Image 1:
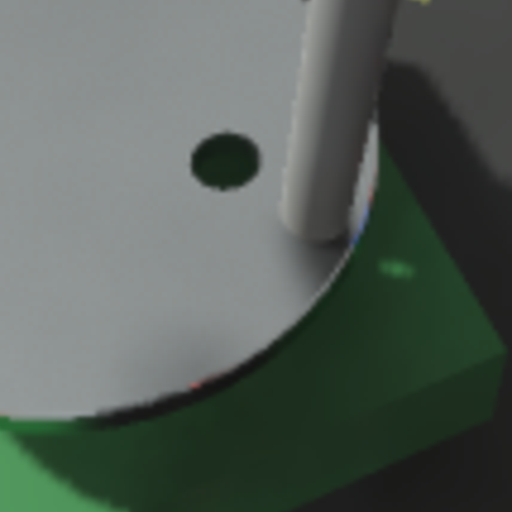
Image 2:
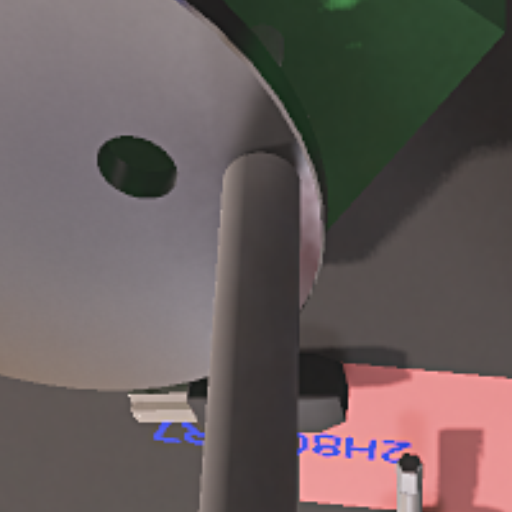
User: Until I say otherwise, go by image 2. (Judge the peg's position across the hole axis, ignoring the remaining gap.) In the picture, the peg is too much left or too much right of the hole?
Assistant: Too much right
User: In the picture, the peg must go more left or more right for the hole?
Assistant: More left
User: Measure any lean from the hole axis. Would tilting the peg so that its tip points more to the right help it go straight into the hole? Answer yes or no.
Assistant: yes
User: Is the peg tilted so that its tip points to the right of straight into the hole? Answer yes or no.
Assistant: no
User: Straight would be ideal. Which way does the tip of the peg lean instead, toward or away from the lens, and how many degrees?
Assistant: Away from the lens, 5.4°
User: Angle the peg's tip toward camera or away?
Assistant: toward
